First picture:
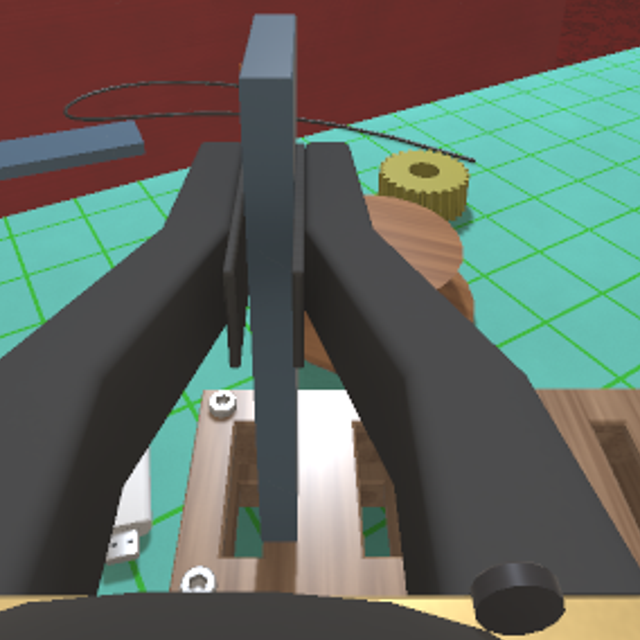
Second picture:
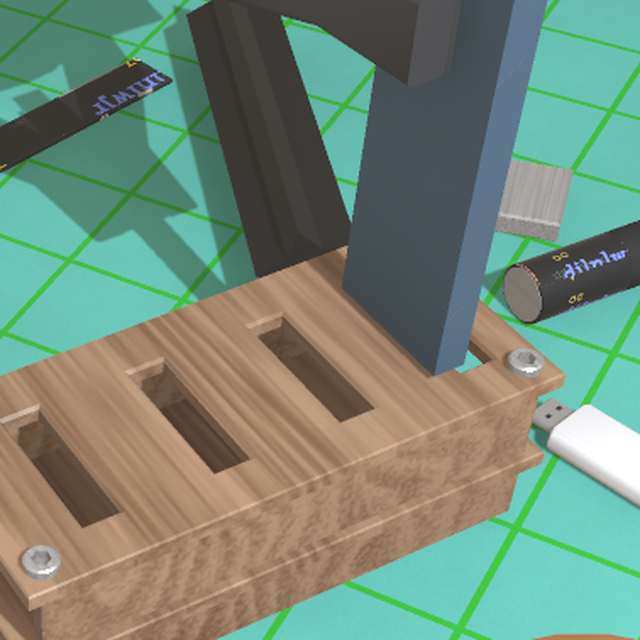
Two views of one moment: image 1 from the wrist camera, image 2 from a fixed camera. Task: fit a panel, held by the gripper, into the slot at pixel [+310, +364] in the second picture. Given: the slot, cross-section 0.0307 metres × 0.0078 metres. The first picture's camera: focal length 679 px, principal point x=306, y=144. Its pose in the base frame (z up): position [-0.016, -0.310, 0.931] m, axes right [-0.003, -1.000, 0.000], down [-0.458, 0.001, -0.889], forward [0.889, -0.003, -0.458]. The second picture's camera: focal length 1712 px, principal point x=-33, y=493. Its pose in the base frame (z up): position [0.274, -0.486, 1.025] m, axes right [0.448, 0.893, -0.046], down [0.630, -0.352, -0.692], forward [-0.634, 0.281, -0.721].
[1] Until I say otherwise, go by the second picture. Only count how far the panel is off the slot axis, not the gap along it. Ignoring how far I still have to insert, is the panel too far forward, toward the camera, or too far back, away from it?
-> It's too far back.
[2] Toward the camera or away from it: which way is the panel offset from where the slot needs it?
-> Away
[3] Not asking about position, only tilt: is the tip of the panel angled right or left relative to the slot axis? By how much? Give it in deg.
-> 0°
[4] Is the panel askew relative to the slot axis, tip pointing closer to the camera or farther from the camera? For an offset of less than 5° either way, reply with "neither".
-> neither
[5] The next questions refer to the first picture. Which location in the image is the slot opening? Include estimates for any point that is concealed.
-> x=377, y=482
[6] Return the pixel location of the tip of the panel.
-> x=281, y=474
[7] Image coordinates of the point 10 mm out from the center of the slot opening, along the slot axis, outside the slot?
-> x=380, y=450
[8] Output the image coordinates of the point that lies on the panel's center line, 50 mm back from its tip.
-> x=276, y=284
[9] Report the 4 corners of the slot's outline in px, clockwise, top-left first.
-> x=354, y=422, x=388, y=422, x=405, y=554, x=365, y=554
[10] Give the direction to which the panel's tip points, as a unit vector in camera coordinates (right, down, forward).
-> [0.00, 0.89, 0.45]
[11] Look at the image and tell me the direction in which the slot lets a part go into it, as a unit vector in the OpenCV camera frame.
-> [0.00, 0.89, 0.46]
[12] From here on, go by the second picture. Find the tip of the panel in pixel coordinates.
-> x=401, y=325
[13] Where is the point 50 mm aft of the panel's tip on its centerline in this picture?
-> x=442, y=107
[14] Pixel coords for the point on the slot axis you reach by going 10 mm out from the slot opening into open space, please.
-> x=315, y=325
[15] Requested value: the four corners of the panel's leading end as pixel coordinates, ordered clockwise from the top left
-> x=341, y=288, x=370, y=277, x=463, y=365, x=433, y=377
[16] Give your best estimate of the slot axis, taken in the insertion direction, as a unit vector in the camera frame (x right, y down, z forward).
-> [0.05, 0.69, 0.72]
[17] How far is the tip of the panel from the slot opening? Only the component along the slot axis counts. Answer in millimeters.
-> 1.7 mm
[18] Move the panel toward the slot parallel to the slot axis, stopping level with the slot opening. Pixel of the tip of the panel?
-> x=399, y=332
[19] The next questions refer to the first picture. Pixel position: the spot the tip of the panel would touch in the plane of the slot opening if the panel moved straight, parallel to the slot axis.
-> x=281, y=479
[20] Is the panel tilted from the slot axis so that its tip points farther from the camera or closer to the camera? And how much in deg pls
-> closer, 1°
